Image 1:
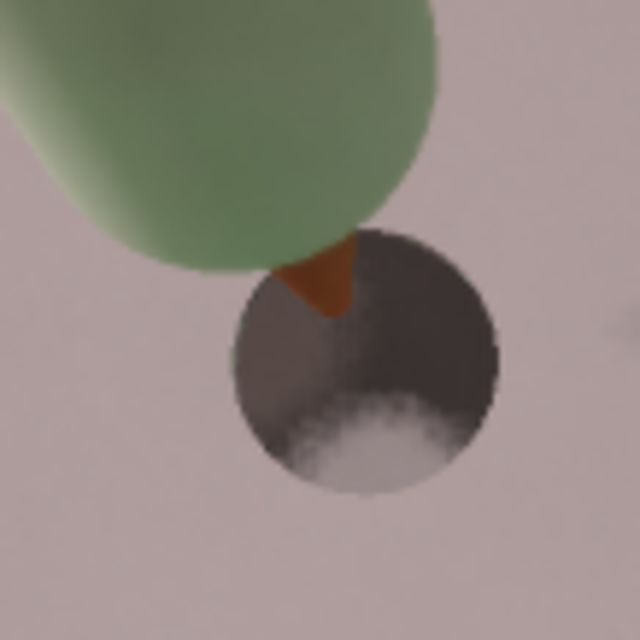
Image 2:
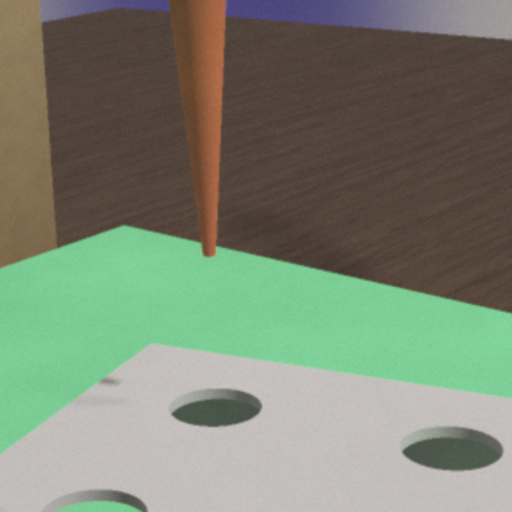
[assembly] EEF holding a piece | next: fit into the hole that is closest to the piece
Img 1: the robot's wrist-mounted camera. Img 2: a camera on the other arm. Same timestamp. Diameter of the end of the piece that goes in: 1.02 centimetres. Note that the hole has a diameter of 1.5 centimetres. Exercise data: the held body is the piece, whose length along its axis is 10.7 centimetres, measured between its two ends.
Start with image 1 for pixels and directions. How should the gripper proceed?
It's lined up and straight, so push it straight in.
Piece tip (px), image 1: (332, 297)
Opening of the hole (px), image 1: (365, 362)
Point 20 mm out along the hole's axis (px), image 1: (334, 297)
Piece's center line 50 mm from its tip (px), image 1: (230, 67)
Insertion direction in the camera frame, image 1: [0.03, 0.03, 1.00]
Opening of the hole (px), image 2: (215, 407)
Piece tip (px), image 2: (209, 255)
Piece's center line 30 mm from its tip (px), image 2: (200, 66)
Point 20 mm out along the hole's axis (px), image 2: (210, 289)
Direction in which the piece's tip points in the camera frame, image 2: [0.06, 0.97, 0.25]
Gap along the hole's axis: 25 mm
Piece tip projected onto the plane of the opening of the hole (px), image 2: (215, 404)
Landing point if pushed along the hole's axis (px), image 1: (371, 379)
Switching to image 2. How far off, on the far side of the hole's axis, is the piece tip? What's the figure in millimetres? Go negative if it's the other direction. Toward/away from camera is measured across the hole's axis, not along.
1
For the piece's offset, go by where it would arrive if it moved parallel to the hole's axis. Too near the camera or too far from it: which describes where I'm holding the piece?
Too far from it.
